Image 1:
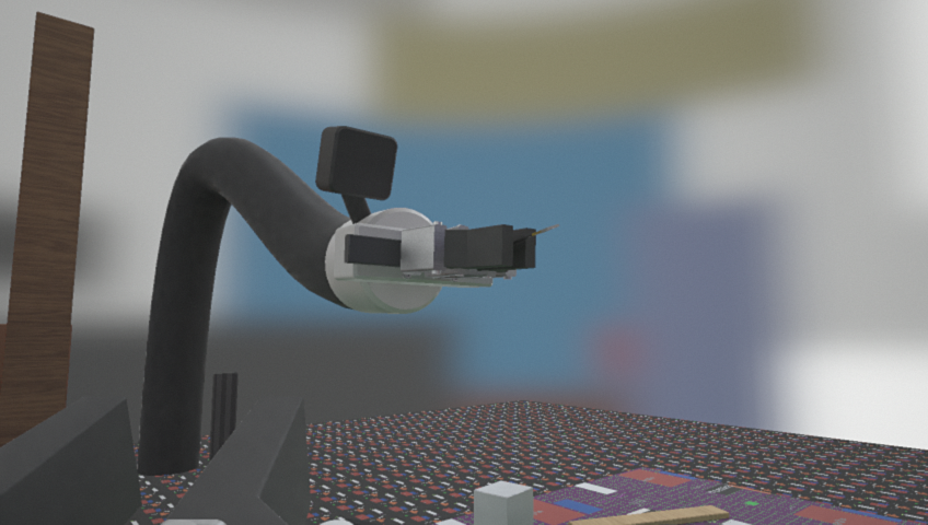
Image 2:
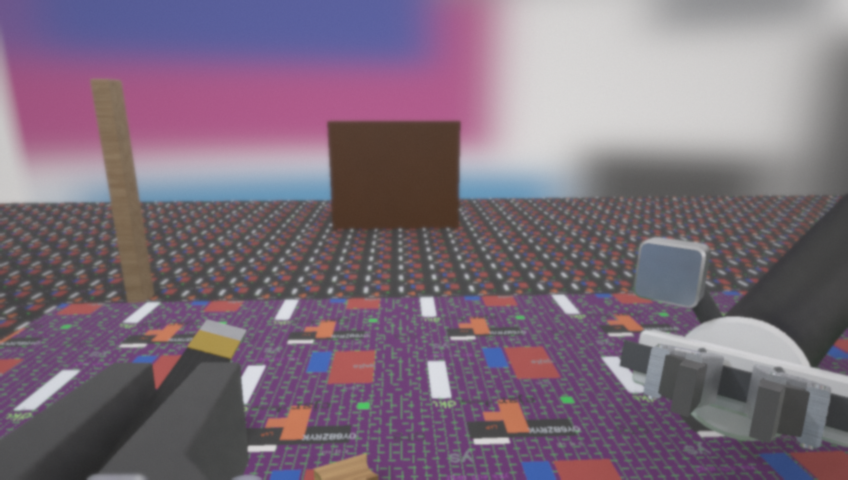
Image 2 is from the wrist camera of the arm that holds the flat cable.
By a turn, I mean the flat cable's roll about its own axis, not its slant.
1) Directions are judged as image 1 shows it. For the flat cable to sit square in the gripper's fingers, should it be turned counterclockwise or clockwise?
clockwise
